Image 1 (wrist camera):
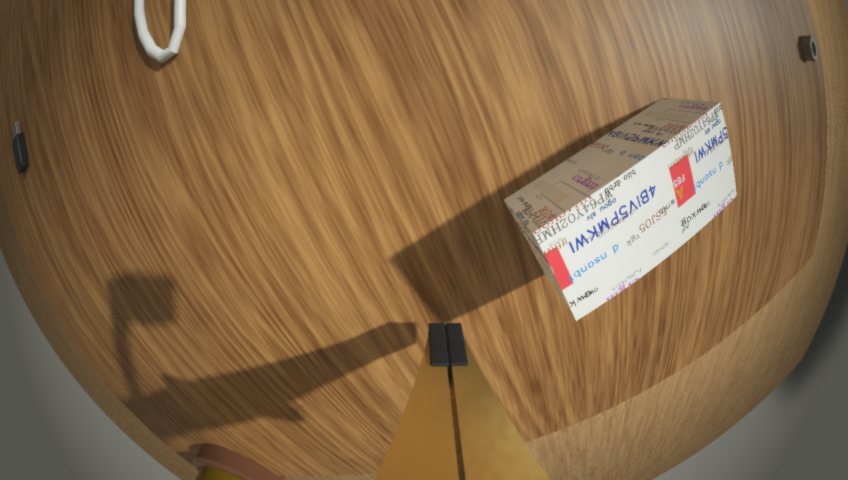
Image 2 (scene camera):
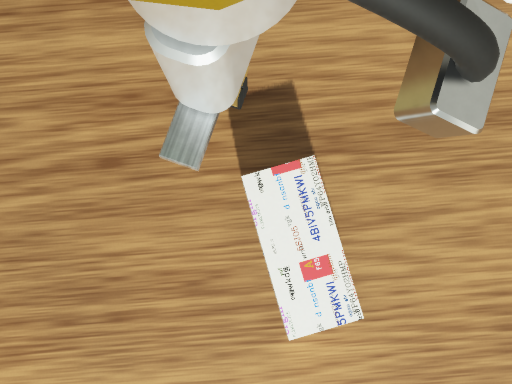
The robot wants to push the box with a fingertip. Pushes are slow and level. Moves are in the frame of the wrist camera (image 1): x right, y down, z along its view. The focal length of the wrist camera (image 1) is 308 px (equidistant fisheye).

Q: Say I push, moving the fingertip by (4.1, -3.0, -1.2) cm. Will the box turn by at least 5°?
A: No.
